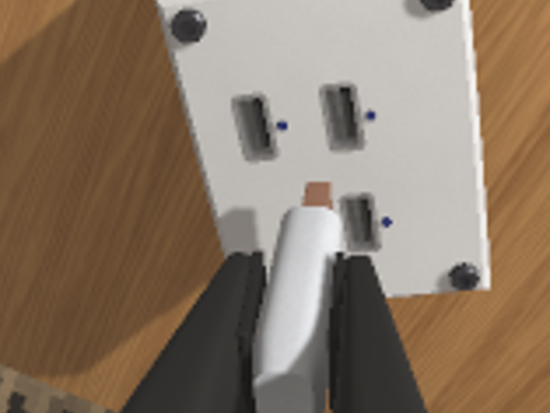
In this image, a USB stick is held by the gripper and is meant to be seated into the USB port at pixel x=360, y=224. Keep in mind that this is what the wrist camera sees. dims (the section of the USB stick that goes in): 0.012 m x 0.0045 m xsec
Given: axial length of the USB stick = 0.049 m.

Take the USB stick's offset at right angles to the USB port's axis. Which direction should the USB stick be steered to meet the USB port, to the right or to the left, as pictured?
It should be steered to the right.
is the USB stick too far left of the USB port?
yes
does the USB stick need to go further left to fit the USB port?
no
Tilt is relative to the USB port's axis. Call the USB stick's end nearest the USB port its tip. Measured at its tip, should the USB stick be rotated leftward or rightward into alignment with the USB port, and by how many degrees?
Leftward, 2.3°
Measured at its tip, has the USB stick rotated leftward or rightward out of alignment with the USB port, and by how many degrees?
Rightward, 2.3°
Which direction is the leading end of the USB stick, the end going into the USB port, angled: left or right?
right
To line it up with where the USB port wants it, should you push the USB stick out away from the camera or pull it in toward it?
Push out
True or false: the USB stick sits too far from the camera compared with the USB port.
False
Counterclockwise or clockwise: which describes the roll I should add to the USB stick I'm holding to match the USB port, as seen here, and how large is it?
Counterclockwise, 8.0°.
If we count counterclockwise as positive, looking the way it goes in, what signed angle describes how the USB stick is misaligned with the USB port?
-8.0°
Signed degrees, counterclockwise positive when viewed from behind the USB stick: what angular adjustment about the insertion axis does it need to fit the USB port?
+8.0
